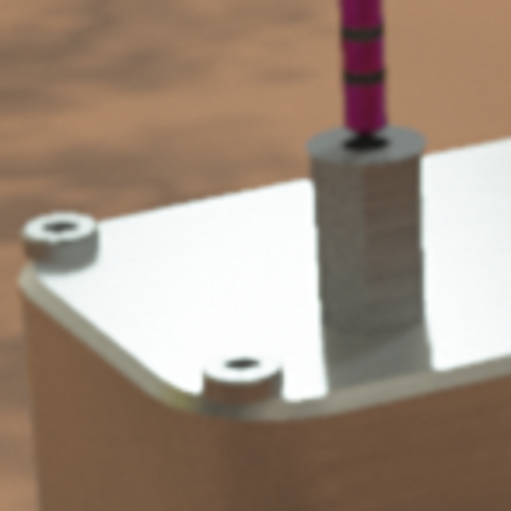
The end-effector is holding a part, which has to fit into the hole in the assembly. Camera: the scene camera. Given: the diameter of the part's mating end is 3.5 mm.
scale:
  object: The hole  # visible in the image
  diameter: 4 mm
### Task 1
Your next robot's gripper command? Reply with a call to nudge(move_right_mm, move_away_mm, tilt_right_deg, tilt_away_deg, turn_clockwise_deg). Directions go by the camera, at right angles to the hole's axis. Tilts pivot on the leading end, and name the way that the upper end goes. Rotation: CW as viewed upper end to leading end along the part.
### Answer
nudge(0.0, 0.1, 0, 0, 0)
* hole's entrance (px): (366, 144)
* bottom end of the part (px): (365, 131)
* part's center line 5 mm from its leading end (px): (363, 68)
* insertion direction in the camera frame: [0.04, 0.86, 0.52]
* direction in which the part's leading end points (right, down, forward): [0.04, 0.85, 0.52]
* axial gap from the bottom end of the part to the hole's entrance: 1.1 mm
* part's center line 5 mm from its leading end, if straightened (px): (363, 68)
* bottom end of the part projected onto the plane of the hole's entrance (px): (366, 144)
